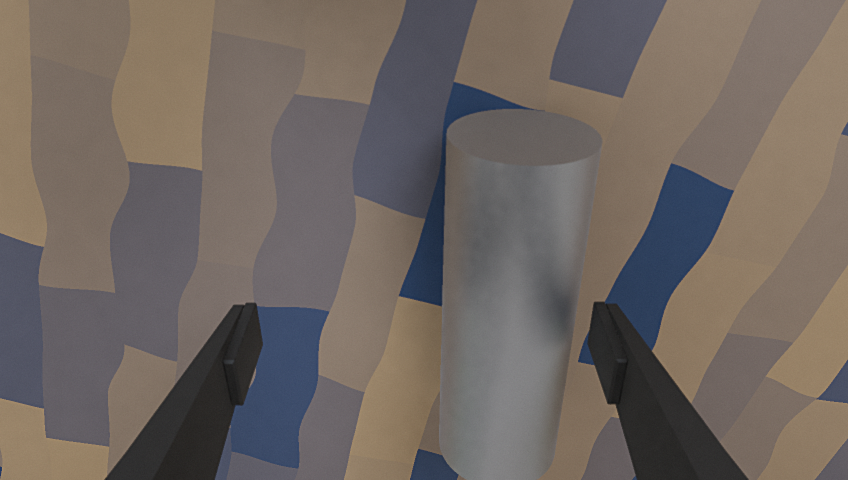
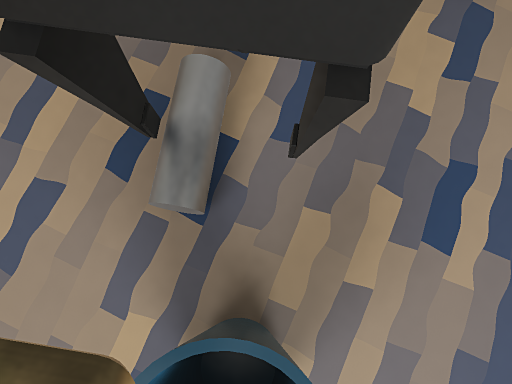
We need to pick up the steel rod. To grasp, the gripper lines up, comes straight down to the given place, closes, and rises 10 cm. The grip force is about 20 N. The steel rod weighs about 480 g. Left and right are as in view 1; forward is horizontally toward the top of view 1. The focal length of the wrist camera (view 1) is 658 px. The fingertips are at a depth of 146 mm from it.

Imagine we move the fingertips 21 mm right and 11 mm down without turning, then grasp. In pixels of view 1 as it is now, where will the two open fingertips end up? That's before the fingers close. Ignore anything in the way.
(358, 294) and (666, 293)

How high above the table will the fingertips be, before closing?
9 mm

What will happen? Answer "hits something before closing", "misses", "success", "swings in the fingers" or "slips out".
success
